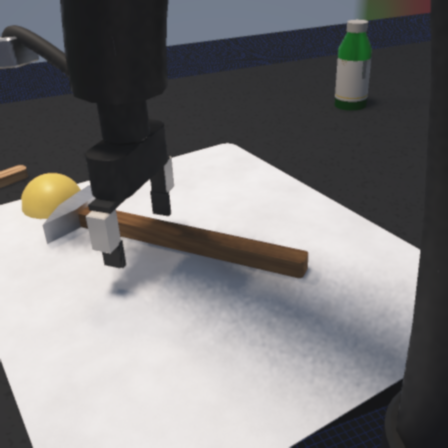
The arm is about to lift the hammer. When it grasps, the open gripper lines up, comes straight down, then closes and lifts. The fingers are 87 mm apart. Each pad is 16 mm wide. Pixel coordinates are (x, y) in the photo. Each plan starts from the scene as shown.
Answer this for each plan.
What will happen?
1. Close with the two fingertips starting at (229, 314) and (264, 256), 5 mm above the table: A finger hits the hammer on the way in.
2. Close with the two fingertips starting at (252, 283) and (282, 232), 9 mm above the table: It swings in the fingers, since they grip too far from its center of mass.
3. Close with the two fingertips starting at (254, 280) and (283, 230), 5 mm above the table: It swings in the fingers, since they grip too far from its center of mass.
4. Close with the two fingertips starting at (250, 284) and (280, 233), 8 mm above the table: It swings in the fingers, since they grip too far from its center of mass.
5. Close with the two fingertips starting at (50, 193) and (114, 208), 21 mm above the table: A finger hits the dome on the way in.
